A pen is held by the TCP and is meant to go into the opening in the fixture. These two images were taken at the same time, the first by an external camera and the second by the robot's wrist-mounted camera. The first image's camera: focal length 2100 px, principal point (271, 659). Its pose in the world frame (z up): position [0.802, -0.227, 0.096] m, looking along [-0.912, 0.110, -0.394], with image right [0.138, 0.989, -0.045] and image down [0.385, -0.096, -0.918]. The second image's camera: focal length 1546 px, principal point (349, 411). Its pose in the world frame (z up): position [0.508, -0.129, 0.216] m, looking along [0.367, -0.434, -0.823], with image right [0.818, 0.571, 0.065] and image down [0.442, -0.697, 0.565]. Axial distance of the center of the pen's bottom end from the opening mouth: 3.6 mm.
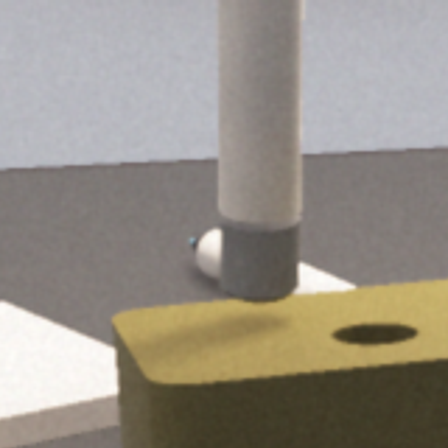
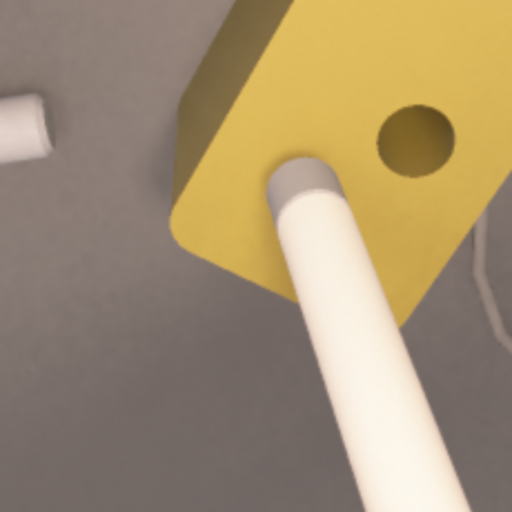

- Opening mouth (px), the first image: (374, 333)
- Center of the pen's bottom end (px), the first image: (259, 291)
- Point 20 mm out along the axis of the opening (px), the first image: (370, 156)
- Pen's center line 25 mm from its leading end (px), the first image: (260, 78)
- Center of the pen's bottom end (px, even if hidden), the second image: (301, 186)
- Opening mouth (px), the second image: (416, 141)
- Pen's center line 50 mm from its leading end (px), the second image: (388, 430)
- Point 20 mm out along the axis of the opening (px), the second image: (433, 214)
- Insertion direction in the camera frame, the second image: [-0.06, -0.56, 0.82]
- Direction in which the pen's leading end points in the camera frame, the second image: [-0.20, -0.60, 0.77]
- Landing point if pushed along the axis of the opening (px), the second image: (300, 174)
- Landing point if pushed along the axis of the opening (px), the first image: (261, 321)

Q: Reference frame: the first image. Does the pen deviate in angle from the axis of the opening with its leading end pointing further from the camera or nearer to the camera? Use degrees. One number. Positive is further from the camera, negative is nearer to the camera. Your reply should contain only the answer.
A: +8

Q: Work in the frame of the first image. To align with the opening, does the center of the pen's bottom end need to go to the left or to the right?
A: Right

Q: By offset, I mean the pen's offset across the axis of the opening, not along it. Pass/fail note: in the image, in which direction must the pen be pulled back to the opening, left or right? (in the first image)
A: Right

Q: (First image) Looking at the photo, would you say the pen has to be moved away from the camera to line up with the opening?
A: No

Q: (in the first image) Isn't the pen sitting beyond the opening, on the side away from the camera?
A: Yes

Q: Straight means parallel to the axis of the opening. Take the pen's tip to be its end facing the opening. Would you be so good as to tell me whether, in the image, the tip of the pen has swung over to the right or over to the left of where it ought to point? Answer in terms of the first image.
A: It has swung 3° over to the left.

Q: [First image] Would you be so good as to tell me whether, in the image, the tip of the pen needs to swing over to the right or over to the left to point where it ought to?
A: It needs to swing 3° over to the right.

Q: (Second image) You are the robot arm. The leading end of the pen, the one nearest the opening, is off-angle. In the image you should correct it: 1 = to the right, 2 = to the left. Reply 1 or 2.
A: 1

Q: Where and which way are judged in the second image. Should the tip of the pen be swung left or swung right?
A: It should be swung right.
